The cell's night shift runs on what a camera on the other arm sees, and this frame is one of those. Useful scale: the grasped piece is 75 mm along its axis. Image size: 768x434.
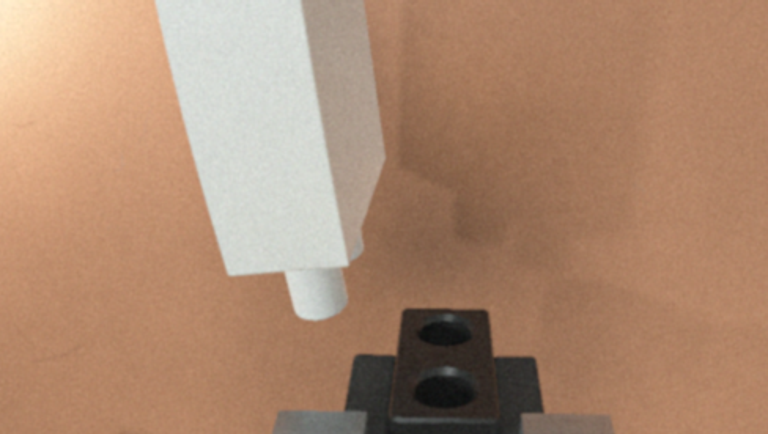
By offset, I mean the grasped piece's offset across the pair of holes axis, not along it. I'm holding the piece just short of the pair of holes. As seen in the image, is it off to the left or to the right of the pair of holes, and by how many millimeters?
To the left, 18 mm
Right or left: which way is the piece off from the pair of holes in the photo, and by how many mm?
Left, 18 mm
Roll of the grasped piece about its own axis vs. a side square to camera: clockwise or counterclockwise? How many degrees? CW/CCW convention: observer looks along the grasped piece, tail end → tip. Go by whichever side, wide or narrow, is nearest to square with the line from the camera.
Clockwise, 17°
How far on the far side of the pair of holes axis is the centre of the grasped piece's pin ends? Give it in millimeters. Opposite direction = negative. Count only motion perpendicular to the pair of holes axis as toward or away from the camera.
14
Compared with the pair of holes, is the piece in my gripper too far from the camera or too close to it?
It's too far from the camera.
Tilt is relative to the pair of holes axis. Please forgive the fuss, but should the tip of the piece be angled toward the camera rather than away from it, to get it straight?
Yes
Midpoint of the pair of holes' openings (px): (444, 356)
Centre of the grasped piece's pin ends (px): (331, 279)
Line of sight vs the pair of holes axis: 57°
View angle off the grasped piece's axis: 60°
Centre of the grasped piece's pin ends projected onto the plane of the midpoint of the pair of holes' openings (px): (334, 317)
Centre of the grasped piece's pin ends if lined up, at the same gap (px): (445, 315)
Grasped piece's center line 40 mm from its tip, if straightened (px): (318, 43)
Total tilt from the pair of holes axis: 8°
